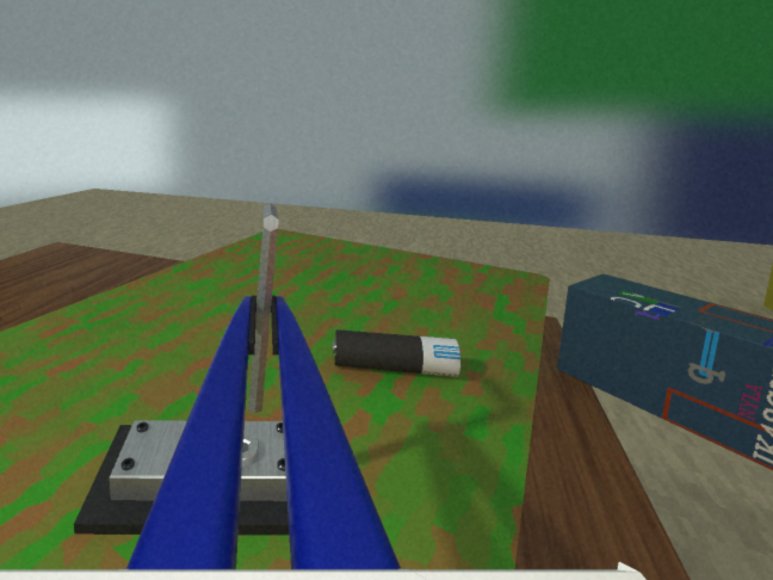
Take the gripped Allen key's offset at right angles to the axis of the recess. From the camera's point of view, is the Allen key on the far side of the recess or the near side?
The near side
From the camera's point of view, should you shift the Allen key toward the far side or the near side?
The far side
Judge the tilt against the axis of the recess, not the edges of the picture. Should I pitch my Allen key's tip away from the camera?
Yes.
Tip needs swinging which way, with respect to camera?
Away from the camera.
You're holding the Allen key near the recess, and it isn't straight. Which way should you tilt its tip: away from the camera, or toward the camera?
away
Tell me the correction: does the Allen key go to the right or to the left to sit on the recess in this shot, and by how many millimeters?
To the left, 5.6 millimeters
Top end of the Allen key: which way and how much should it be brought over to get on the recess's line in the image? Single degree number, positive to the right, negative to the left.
-5°
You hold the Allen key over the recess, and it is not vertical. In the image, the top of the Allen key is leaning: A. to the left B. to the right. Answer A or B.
B
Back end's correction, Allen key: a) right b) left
b
